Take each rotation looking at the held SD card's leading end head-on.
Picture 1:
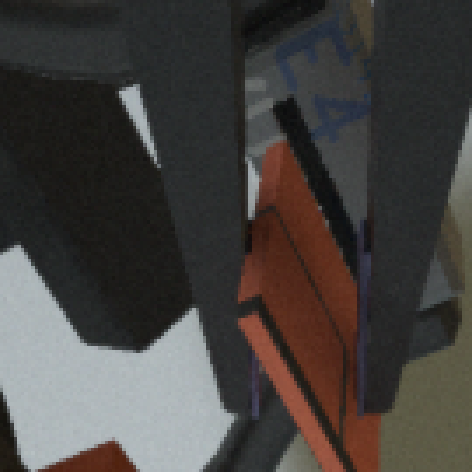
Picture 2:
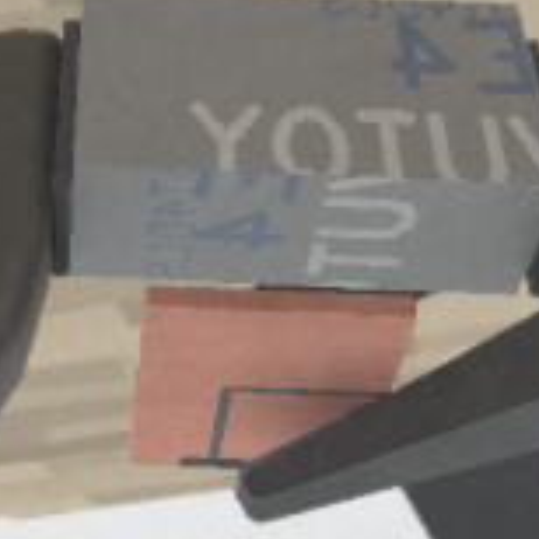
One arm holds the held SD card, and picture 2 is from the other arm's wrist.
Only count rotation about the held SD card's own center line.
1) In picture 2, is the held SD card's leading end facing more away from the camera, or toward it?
toward
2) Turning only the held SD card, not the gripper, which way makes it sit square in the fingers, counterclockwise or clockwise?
counterclockwise
